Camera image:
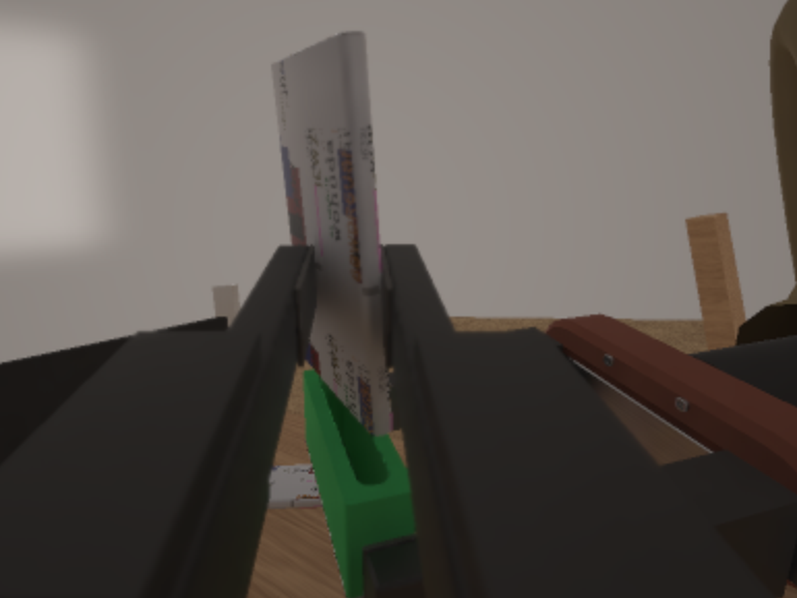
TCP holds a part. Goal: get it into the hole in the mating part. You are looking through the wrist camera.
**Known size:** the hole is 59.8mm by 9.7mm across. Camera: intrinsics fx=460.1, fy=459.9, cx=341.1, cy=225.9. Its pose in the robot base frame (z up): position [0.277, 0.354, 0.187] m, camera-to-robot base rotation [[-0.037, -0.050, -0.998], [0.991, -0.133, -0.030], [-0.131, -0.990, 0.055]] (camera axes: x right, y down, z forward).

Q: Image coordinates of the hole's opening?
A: (348, 418)
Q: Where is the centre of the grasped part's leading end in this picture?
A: (342, 388)
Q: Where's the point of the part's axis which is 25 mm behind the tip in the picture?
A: (336, 323)
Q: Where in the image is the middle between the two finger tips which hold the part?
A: (347, 274)
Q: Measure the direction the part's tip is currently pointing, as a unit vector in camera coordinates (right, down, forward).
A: [0.09, 0.97, 0.23]
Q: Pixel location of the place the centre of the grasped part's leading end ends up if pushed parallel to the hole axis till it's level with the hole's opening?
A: (343, 405)
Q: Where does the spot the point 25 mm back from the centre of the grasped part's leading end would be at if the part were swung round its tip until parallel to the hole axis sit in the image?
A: (341, 322)
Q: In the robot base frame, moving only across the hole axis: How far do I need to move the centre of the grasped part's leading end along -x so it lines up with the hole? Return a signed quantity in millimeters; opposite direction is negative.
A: -7.5
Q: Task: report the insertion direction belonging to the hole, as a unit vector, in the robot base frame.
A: [-0.26, -0.12, -0.96]
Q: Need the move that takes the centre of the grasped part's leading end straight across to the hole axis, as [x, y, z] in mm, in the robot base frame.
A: [7.5, 1.9, -2.3]
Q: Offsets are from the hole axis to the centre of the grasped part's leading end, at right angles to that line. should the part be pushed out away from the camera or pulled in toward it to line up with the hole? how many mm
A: pulled in toward the camera, 7.8 mm
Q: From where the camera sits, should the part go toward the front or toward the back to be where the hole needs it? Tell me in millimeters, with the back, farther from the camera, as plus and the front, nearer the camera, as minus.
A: -7.8 mm
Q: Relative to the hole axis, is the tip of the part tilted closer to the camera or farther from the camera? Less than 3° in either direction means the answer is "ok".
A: ok
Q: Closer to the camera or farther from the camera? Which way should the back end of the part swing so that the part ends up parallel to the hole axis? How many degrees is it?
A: 1° farther
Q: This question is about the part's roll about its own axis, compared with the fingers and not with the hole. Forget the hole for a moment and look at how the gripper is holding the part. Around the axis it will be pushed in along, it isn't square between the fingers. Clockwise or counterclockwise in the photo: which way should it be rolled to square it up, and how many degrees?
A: clockwise, 28 degrees
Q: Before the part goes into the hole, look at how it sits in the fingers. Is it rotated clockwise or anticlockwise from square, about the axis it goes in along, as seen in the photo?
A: It's rotated anticlockwise from square.
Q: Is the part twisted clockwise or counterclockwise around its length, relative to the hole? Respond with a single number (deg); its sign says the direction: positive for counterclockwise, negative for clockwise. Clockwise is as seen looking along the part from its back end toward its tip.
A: +12
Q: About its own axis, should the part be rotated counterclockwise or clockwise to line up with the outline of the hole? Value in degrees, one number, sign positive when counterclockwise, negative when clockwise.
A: -12
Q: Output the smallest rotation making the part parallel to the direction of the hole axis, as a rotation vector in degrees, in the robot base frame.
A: [-4, -1, 1]
